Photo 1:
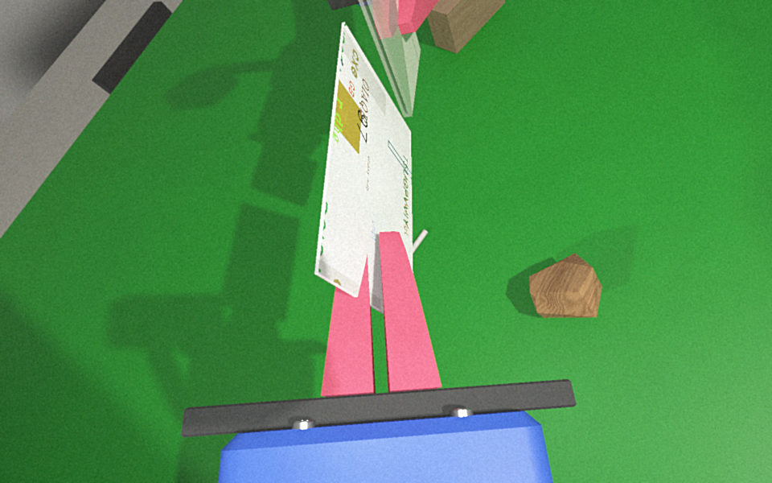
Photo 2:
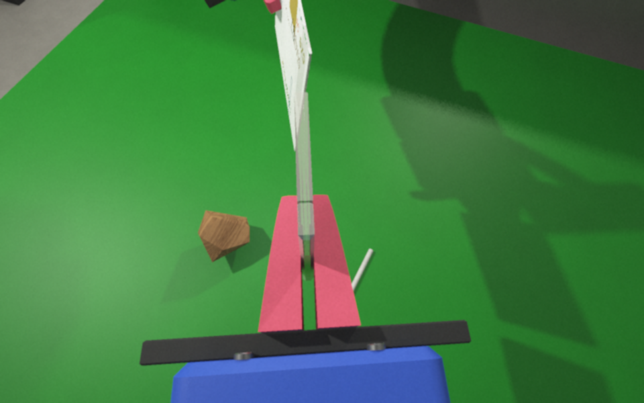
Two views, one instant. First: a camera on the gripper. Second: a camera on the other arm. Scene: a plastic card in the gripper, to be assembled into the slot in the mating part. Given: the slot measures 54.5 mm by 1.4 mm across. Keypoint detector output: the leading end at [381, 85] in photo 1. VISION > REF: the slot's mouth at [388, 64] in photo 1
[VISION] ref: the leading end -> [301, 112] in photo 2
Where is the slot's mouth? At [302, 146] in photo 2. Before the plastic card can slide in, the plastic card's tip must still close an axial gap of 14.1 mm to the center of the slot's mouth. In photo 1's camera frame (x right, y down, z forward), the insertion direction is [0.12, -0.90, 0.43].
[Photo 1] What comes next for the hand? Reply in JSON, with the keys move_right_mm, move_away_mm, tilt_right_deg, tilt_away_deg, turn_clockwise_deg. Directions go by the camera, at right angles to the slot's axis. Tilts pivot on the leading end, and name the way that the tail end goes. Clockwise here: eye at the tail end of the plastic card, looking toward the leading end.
{"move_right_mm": 1.2, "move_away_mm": 2.2, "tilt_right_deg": -6, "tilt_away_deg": 2, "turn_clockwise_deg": 8}
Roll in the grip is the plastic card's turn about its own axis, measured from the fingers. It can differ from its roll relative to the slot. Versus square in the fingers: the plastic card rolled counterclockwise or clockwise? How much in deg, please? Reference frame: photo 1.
26 deg counterclockwise
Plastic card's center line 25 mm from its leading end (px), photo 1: [379, 136]
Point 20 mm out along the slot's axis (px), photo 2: [301, 104]
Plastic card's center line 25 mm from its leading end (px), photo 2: [293, 65]
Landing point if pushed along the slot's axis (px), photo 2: [302, 142]
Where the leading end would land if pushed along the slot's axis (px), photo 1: [386, 59]
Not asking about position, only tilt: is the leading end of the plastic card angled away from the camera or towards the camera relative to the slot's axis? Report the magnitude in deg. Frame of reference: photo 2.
1 deg towards
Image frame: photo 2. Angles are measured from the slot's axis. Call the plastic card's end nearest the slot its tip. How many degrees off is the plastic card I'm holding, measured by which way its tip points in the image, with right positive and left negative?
6°
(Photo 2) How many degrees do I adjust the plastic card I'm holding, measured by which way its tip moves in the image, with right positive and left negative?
-6°
